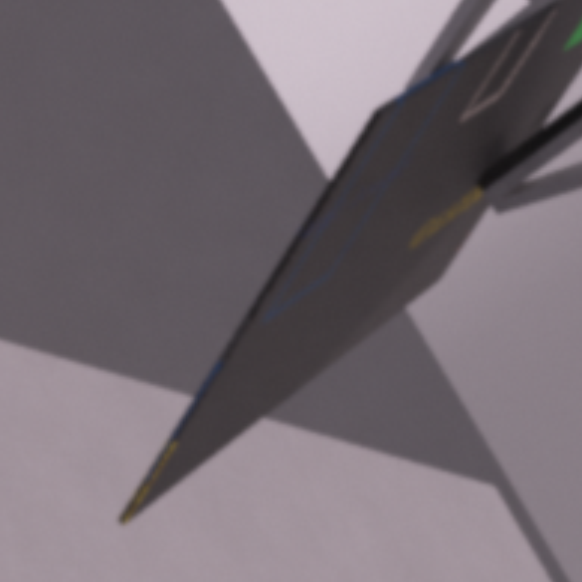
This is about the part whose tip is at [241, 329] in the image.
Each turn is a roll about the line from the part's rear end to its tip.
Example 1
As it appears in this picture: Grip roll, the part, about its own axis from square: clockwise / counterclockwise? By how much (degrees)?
18° counterclockwise

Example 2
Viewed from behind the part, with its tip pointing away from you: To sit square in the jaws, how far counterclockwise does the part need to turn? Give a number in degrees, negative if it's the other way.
18
